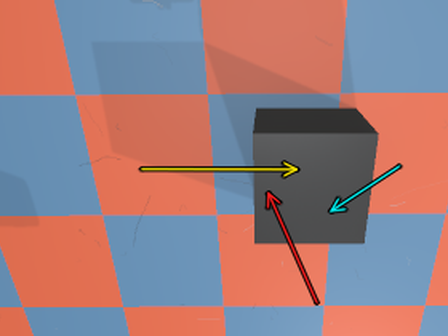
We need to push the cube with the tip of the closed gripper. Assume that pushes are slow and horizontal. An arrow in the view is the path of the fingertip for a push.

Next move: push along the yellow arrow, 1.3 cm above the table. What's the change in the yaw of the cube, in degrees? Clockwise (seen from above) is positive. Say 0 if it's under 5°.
0

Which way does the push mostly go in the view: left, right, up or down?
right

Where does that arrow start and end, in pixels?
From (141, 169) to (296, 169)
